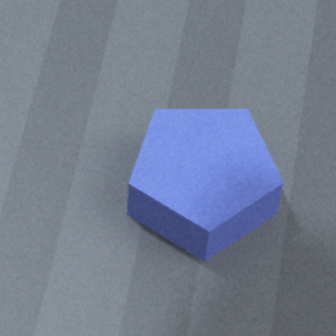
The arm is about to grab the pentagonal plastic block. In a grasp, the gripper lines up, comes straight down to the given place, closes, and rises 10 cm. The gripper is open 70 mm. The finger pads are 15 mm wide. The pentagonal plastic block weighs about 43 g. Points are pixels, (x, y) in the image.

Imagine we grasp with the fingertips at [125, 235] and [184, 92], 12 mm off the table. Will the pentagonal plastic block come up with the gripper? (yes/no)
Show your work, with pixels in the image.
Way in: clear.
The fingers overlap it by 10 mm from their tips.
Width at the pads: 43 mm
Once gripped, the pads press on it about 20° from head-on.
Weight: about 43 g
Center of mass: [202, 178], 20 mm horizontally from the middle of where it's gripped
The pads can hold that.
Answer: yes
